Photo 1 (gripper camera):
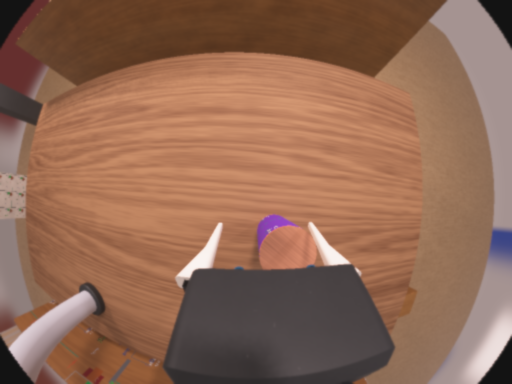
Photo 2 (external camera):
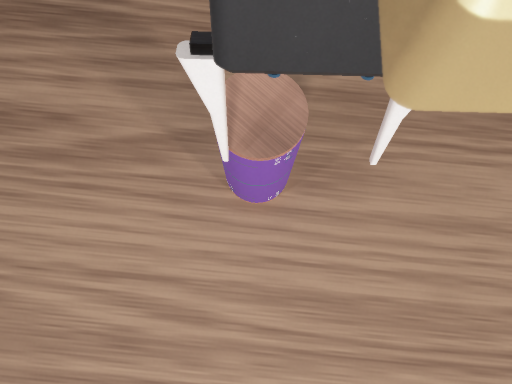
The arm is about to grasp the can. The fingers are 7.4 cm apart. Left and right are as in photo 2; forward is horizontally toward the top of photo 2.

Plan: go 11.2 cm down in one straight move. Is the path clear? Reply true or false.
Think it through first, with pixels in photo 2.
Path of the gripper's tip: [299, 160] to [283, 200]
Height above the table: 13.8 cm to 2.6 cm
After 1.3 cm, a finger hits the can at [228, 146].
Answer: false
